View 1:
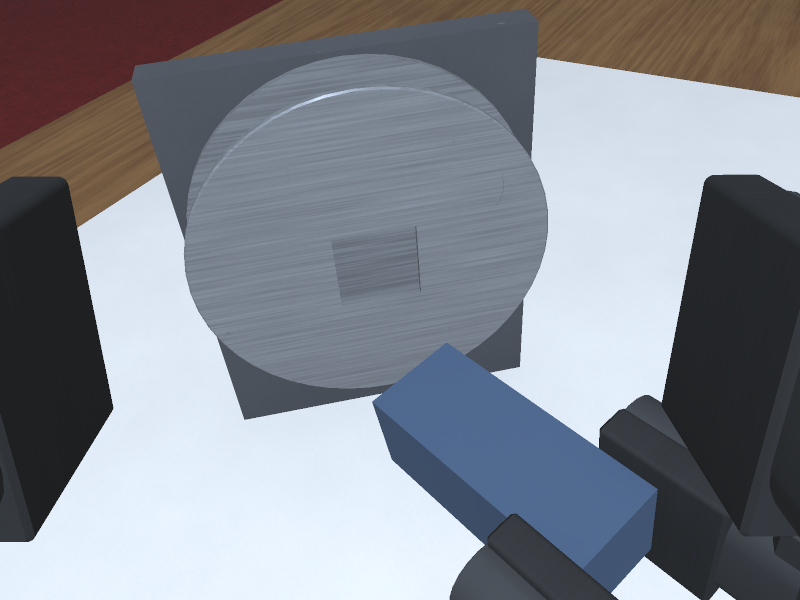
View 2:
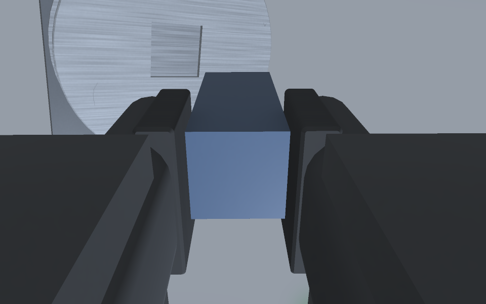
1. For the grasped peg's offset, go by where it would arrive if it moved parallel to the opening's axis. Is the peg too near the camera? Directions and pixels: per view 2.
No
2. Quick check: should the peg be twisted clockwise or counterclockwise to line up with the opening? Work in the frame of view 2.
clockwise
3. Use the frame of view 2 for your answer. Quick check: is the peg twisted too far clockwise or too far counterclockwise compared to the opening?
counterclockwise
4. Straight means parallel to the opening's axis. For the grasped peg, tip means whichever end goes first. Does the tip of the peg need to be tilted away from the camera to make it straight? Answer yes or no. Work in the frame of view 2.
no
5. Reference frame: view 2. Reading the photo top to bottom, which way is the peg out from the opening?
Toward the bottom
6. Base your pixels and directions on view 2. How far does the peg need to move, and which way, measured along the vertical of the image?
5.2 mm toward the top
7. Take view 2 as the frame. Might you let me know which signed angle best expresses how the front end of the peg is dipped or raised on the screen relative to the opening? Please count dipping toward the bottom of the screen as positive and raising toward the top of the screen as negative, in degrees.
-14°
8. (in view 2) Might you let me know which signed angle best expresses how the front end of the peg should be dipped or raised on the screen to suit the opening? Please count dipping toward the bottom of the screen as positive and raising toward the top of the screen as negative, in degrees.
+14°
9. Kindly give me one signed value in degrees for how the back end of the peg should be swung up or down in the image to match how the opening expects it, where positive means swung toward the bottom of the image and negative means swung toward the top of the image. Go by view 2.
-14°
